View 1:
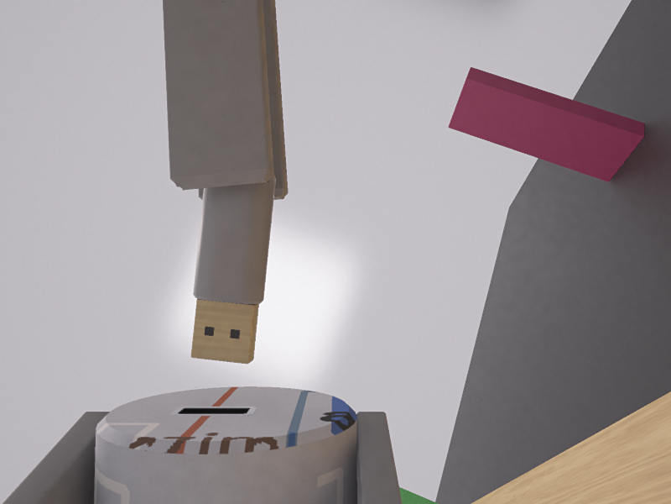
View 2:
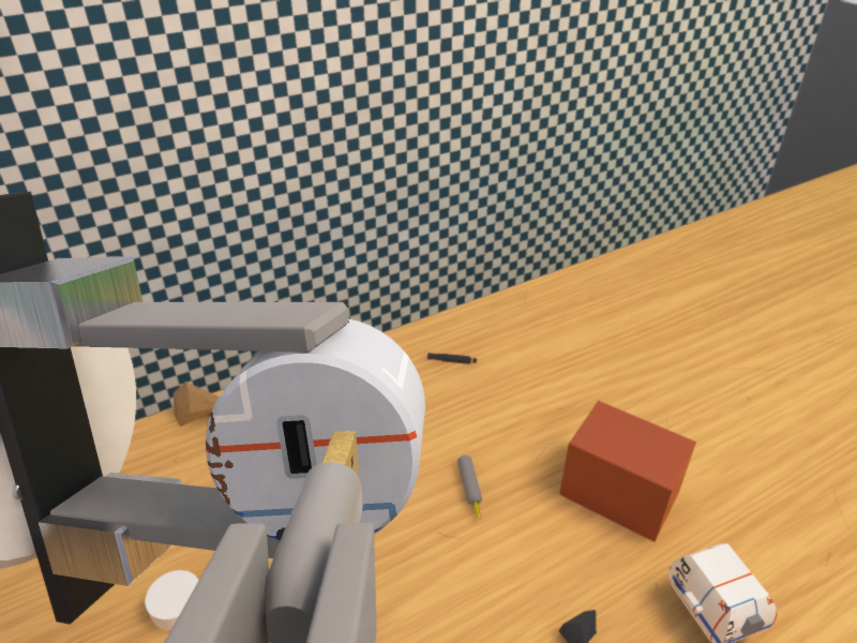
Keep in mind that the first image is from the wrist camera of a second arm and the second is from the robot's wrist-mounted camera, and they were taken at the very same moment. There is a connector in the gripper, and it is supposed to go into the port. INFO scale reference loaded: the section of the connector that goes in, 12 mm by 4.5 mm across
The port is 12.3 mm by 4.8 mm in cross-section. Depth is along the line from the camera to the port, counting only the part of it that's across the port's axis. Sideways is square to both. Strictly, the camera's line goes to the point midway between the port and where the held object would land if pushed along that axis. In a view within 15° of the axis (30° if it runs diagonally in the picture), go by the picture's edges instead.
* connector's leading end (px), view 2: x=346, y=456
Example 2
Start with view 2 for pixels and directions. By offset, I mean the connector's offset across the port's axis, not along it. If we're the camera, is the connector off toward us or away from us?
toward us
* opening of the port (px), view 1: x=214, y=411
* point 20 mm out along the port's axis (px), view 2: x=273, y=497
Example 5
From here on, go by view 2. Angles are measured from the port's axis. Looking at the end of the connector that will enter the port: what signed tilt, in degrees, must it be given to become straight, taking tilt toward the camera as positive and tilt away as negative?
-6.0°
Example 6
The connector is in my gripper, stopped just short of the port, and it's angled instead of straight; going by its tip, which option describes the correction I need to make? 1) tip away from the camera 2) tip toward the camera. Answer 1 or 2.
1
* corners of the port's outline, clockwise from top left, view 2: x=281, y=421, x=304, y=419, x=312, y=472, x=290, y=473
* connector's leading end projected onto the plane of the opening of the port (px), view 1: x=222, y=397
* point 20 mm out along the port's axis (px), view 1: x=216, y=299
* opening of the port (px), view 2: x=297, y=447
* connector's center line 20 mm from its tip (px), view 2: x=325, y=521
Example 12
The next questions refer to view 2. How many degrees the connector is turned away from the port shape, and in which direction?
4.7° clockwise
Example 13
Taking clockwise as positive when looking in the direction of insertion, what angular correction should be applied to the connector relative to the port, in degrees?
-4.7°
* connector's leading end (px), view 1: x=222, y=359
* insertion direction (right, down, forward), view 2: [0.04, -0.29, 0.96]
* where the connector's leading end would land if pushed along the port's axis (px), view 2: x=352, y=438
